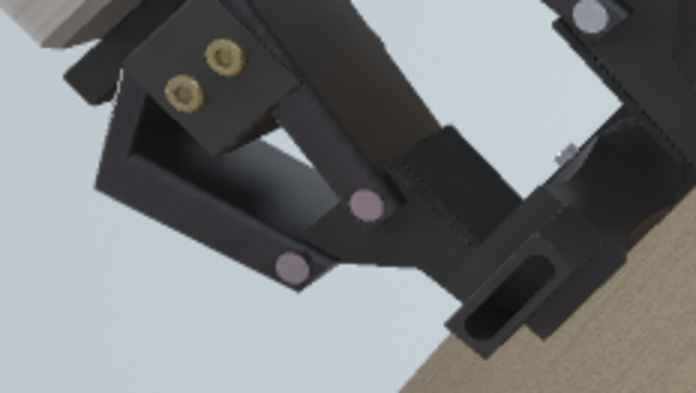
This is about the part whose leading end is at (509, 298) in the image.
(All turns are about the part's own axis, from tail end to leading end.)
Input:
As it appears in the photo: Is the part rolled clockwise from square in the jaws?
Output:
no
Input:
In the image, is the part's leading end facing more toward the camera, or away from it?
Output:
toward
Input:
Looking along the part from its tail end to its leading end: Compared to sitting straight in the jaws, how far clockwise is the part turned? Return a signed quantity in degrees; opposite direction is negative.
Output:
5
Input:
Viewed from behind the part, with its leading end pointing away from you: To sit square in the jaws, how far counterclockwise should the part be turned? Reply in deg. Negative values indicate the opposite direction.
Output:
5
